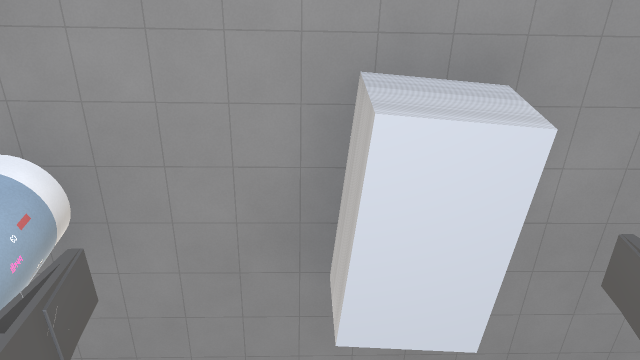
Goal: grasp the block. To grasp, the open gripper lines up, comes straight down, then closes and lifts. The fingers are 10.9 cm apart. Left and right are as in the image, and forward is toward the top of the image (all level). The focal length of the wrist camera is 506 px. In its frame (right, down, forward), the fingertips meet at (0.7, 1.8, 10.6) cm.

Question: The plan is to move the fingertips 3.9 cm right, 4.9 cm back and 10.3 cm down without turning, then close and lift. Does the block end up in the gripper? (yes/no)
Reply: yes
